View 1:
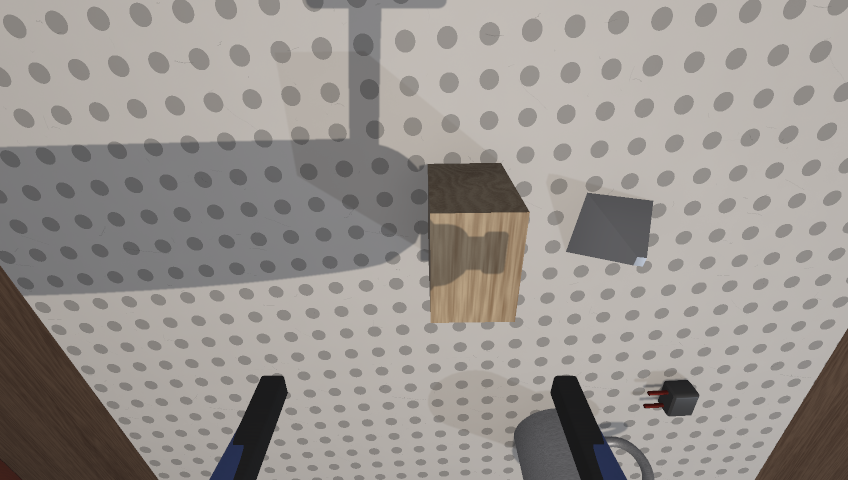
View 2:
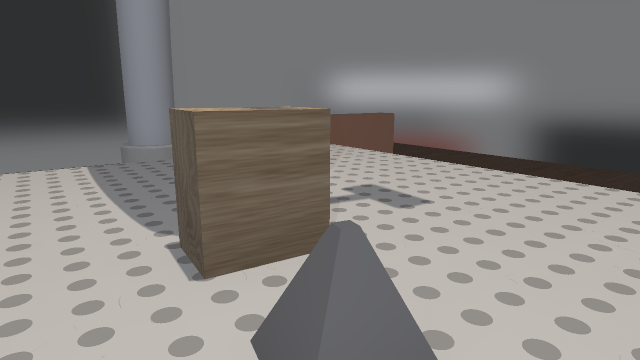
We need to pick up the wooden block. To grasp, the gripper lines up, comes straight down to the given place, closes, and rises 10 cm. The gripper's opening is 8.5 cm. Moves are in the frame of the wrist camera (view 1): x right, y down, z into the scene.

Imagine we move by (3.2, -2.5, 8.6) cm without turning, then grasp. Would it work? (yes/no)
no

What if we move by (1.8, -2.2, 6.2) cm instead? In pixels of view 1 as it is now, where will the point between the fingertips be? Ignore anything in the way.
(458, 289)

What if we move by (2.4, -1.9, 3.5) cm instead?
(479, 307)

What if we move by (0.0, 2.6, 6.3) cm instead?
(420, 388)
